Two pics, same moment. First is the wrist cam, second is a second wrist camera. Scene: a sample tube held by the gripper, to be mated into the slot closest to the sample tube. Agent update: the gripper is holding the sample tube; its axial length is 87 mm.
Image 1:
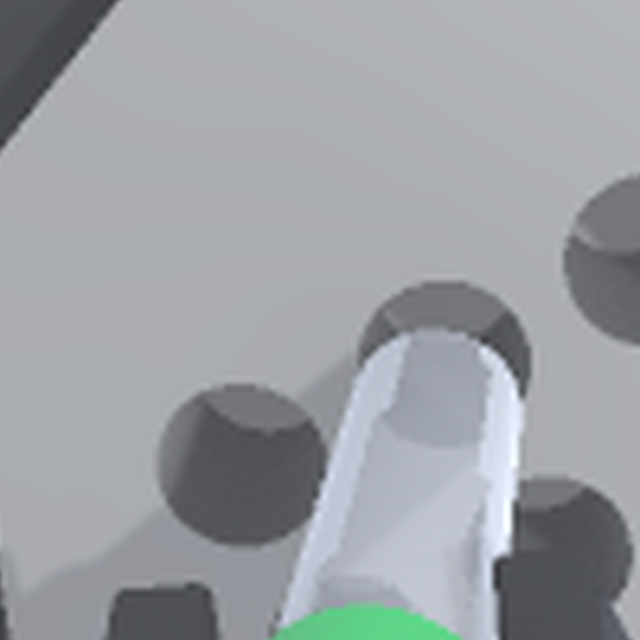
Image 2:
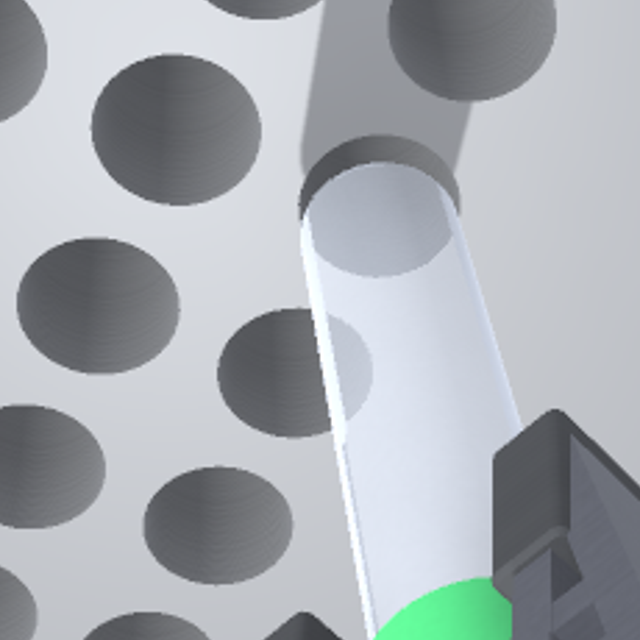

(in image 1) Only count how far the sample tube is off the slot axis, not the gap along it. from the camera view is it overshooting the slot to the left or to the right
to the left
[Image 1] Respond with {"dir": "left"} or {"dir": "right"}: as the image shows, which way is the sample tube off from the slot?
{"dir": "left"}
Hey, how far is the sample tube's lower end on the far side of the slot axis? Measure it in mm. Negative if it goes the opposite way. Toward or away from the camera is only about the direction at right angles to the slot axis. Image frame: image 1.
1.9
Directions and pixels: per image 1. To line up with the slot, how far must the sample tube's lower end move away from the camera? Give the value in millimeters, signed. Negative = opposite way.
-1.9
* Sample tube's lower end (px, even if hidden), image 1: [436, 409]
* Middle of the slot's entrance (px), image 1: [444, 365]
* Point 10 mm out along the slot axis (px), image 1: [444, 394]
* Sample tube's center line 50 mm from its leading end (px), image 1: [397, 603]
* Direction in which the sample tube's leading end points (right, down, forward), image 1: [0.06, -0.35, 0.94]
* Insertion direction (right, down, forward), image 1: [0.00, -0.35, 0.94]
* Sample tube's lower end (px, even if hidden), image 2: [379, 230]
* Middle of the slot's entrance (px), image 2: [380, 207]
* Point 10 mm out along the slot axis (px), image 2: [386, 254]
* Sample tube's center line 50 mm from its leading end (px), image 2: [443, 500]
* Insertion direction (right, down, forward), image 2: [-0.13, -0.58, 0.80]
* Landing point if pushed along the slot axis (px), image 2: [374, 191]
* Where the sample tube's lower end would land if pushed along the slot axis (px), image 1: [436, 383]
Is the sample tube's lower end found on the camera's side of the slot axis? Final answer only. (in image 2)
Yes
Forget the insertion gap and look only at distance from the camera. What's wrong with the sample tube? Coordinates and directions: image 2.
Too close to the camera.
